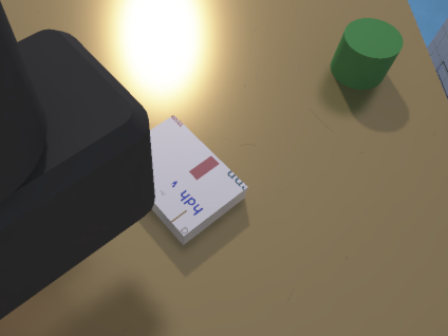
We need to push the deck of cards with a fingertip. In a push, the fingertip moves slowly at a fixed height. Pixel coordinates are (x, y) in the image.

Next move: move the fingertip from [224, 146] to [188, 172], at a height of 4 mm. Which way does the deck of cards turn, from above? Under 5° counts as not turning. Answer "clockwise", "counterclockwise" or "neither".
neither
